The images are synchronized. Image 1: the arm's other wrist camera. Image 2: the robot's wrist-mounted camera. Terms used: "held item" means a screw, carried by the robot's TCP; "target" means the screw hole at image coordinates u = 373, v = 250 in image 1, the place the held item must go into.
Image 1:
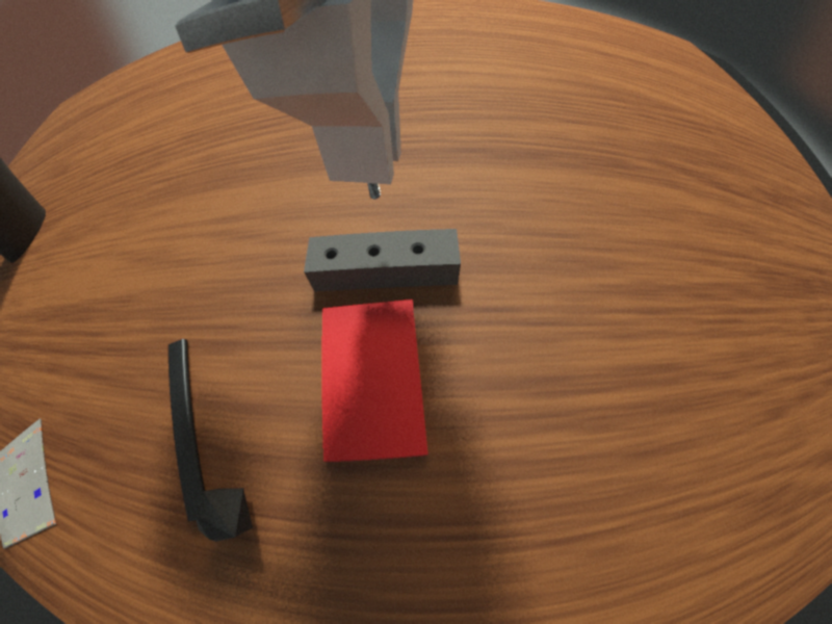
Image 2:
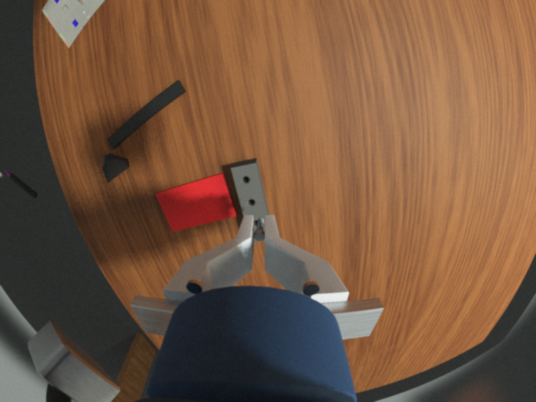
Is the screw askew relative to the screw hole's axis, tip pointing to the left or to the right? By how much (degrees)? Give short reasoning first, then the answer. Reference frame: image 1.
Tip at [375, 195]
10 mm back along its center line: [371, 176]
If it were straight, that would be at [371, 175]
The difference has a component of 0.3 px to the left
At about 2.94 px/mm, that's 0.3 / 2.94 = 0.1 mm
Its rear end leans asin(0.1 / 10) = 1° that way, so its tip points to the right
=> 1° right
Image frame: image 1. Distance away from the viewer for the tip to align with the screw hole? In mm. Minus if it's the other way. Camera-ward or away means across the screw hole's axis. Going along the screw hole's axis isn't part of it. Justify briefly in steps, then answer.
Image 1: tip at [375, 195], screw hole at [373, 250]
Image 2: tip at [260, 220], screw hole at [251, 202]
Let g be the gap along the axis, d the offset away from image 1's camera, and s the offset to the right in image 1
s ≈ 4.5 mm
In image 1 it looks 19.6 mm out along the axis: 0.61 g + 0.79 d - 0.02 s = 19.6
In image 2 it looks 10.2 mm out along the axis: 0.41 g - 0.47 d + 0.78 s = 10.2
Solving: g = 23.8 mm, d = 6.5 mm
=> -6.5
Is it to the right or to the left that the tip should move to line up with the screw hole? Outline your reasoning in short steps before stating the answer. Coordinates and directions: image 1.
Tip at [375, 195], screw hole at [373, 250]
Gap along the axis ≈ 23.8 mm
Pushed straight in, it lands at [382, 236]
Its miss has a component of 11.0 px to the right
Scale that way ≈ 2.45 px/mm
Offset = 11.0 / 2.45 = 4.5 mm
=> Left
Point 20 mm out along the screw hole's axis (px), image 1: [366, 217]
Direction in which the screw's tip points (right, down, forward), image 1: [0.04, 0.41, 0.91]
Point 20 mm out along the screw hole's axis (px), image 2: [249, 215]
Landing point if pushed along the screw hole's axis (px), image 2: [261, 204]
